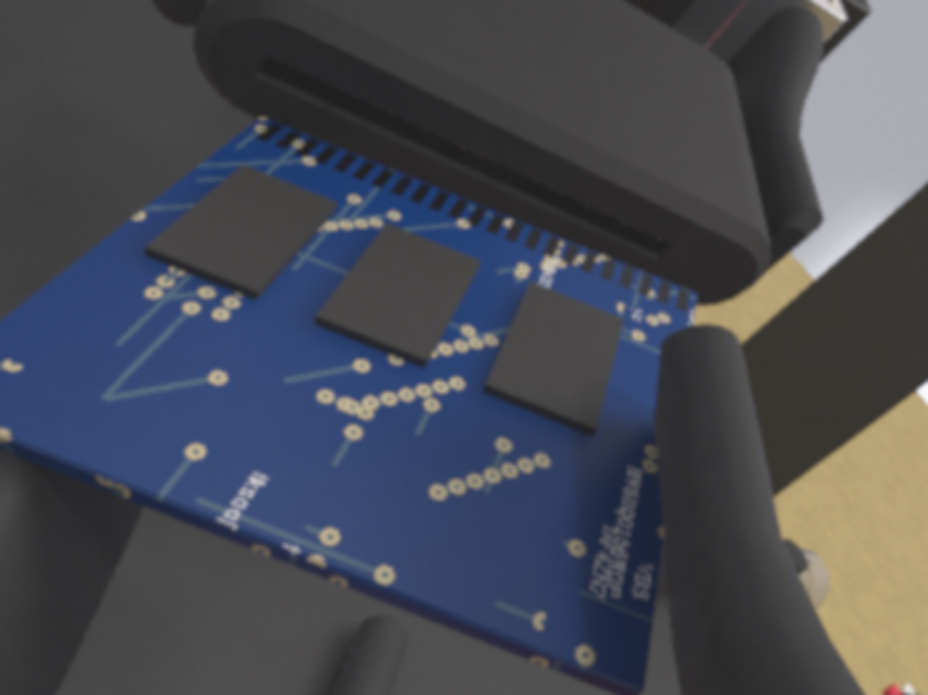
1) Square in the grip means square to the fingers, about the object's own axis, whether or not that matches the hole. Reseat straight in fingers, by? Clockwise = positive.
-19°
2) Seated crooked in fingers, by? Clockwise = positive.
+19°
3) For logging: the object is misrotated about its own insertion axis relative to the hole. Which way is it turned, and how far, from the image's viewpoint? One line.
counterclockwise 15 degrees
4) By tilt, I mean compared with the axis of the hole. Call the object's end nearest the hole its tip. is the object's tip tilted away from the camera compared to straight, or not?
yes
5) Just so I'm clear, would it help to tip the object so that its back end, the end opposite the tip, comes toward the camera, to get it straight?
No
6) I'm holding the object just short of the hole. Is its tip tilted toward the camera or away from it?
Away from the camera.
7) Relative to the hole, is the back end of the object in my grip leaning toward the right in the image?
No
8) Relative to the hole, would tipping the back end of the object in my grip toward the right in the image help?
Yes
